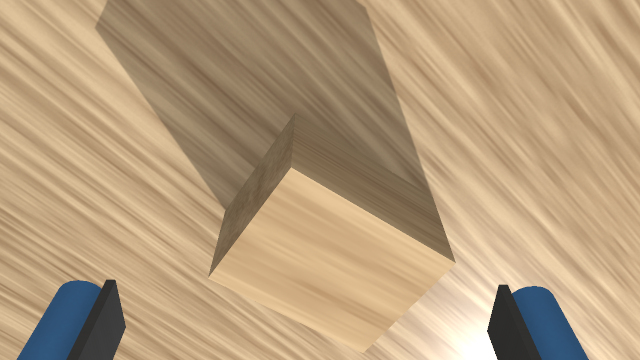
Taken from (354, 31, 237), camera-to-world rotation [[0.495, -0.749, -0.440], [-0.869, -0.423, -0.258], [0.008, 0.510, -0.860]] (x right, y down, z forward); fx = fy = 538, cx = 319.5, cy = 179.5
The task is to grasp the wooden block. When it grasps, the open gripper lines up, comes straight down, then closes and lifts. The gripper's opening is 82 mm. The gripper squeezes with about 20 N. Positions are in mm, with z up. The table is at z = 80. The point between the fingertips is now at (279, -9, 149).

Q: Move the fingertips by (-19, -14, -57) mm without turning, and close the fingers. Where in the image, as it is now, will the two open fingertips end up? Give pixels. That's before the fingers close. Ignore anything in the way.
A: (195, 234) and (441, 238)

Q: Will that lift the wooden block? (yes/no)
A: yes

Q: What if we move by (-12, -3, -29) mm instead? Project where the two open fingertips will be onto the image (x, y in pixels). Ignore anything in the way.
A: (148, 261) and (442, 265)

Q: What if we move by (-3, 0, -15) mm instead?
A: (135, 269) and (466, 273)

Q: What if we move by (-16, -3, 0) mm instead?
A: (112, 352) and (460, 356)
